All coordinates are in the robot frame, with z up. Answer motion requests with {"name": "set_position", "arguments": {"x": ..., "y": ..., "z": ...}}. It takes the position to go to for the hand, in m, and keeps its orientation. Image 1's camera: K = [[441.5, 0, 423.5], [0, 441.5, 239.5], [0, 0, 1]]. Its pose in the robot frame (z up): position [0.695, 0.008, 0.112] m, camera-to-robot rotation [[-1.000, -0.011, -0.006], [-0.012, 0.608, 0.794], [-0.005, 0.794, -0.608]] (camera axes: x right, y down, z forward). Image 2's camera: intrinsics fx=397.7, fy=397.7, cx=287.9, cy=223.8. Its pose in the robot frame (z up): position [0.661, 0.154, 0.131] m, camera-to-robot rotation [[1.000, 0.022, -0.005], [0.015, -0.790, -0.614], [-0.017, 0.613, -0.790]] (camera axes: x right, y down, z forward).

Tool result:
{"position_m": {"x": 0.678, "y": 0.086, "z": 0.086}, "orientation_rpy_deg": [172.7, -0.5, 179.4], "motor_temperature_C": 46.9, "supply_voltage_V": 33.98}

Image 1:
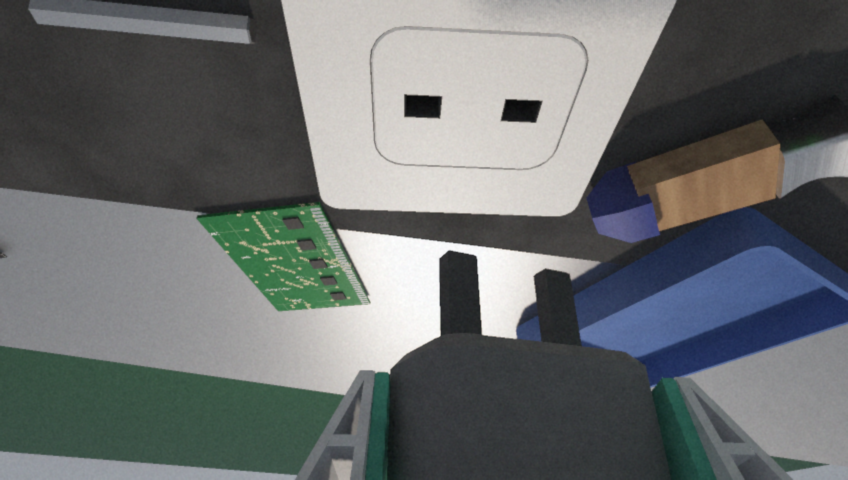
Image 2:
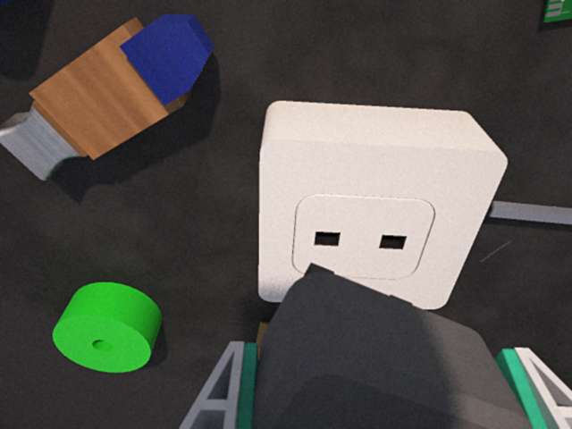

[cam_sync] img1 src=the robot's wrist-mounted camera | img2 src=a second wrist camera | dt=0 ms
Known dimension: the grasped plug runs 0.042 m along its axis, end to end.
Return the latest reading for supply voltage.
33.98 V
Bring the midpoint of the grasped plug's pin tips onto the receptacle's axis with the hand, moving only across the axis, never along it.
{"name": "set_position", "arguments": {"x": 0.684, "y": 0.074, "z": 0.086}}
